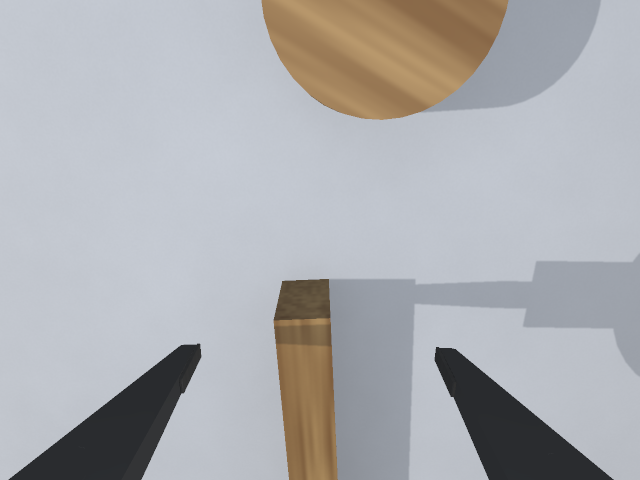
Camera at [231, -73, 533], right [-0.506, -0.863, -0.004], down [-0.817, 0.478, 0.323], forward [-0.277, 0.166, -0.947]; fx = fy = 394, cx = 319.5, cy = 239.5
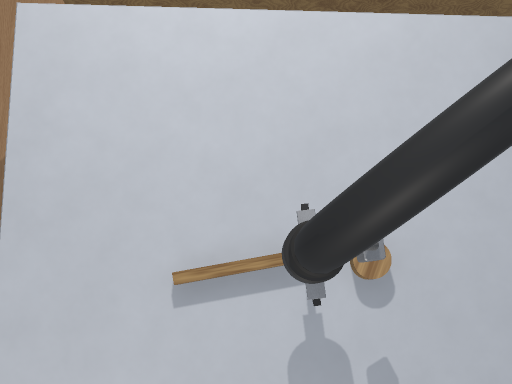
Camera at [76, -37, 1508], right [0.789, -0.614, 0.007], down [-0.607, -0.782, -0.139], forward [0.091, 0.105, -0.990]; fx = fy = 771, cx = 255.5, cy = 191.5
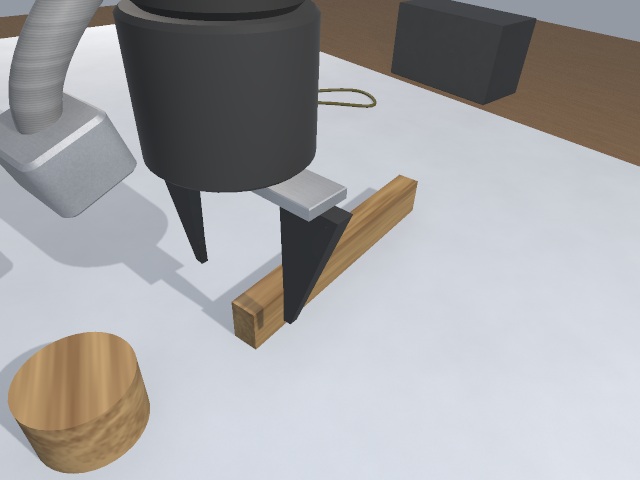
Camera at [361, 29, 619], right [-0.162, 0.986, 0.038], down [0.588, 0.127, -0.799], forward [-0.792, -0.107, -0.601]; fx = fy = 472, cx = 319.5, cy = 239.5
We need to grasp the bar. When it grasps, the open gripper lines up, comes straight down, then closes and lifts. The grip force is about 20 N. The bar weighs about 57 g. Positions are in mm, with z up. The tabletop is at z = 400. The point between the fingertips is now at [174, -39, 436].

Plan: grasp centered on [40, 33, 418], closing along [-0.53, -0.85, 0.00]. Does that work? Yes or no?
Yes
